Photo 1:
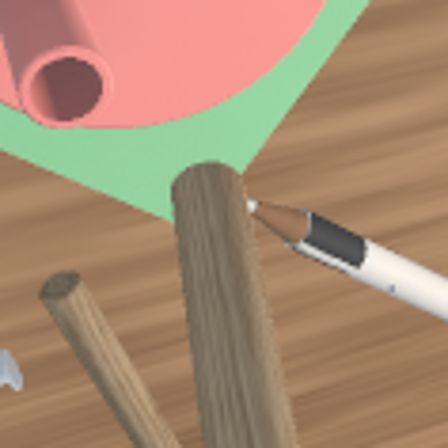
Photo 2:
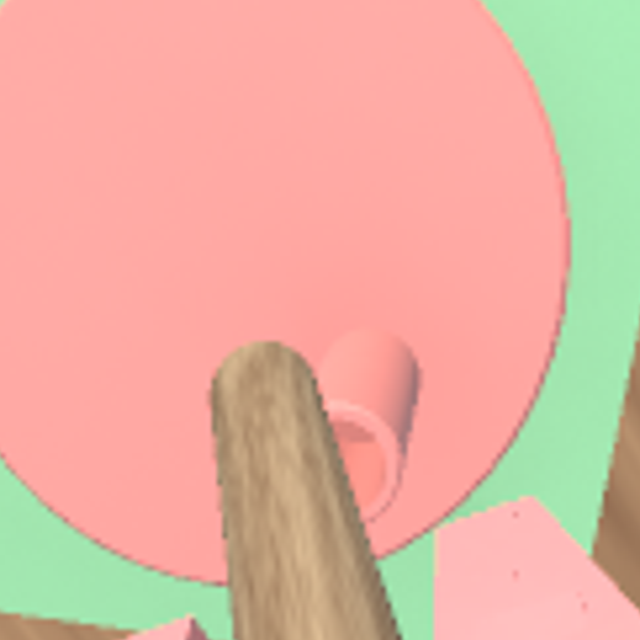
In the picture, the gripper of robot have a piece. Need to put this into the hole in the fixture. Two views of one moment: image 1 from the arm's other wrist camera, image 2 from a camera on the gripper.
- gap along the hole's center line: 22.9 mm
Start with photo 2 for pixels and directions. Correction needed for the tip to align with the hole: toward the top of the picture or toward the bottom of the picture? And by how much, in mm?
11.9 mm down
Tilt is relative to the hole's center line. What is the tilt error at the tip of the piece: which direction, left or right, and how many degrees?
Left, 12°
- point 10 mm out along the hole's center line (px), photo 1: (79, 127)
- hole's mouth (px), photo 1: (66, 89)
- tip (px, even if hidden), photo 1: (206, 186)
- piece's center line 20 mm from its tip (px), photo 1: (229, 317)
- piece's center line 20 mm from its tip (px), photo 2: (282, 483)
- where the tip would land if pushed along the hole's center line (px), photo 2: (298, 337)
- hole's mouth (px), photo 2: (338, 469)
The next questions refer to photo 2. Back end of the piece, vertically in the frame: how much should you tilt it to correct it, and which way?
3°, up
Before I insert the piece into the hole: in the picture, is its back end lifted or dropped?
Dropped
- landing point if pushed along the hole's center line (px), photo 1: (160, 96)
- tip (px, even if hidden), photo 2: (263, 395)
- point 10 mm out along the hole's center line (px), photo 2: (327, 499)
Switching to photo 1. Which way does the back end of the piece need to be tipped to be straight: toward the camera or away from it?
The back end needs to be tipped toward the camera.
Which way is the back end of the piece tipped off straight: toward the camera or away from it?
The back end is tipped away from the camera.
